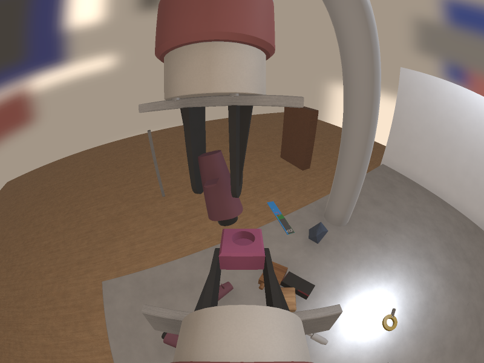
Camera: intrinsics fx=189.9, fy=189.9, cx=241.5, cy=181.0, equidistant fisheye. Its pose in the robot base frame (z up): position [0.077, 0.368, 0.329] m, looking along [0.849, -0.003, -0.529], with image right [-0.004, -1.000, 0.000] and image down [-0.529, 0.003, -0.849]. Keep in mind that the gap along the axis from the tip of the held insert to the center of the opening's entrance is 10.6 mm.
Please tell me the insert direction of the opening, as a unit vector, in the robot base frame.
[-0.17, 0.00, -0.99]
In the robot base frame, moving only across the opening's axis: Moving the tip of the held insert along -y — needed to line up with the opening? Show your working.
Move right ≈ 11.1 mm, along [0.04, -1.00, -0.01]
Move to the far side ≈ -8.5 mm, along [0.98, 0.04, -0.17]
y: 11.1 × -1.0 + -8.5 × 0.04 = -11.4 mm
Answer: Yes
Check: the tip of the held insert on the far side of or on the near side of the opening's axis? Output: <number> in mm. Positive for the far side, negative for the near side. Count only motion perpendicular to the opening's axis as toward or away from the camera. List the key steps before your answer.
Tip at [228, 220], opening at [243, 238]
Gap along the axis ≈ 10.6 mm
Pushed straight in, it lands at [228, 231]
Its miss has a component of 6.7 px to the far side
Scale that way ≈ 0.79 px/mm
Offset = 6.7 / 0.79 = 8.5 mm
Answer: 8.5
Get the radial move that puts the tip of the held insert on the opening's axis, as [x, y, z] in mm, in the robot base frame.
[-7.9, -11.5, 1.4]
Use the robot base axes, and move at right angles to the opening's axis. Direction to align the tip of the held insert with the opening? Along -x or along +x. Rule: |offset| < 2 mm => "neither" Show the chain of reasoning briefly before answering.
Move right ≈ 11.1 mm, along [0.04, -1.00, -0.01]
Move to the far side ≈ -8.5 mm, along [0.98, 0.04, -0.17]
x: 11.1 × 0.04 + -8.5 × 0.98 = -7.9 mm
Answer: -x
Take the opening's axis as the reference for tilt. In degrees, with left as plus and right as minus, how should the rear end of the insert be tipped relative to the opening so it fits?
-12°
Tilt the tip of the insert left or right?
Left
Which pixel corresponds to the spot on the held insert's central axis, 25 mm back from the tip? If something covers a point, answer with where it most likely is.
[219, 191]
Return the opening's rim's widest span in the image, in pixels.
23 px
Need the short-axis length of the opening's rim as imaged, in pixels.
15 px
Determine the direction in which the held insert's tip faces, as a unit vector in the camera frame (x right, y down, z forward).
[0.21, 0.92, 0.33]
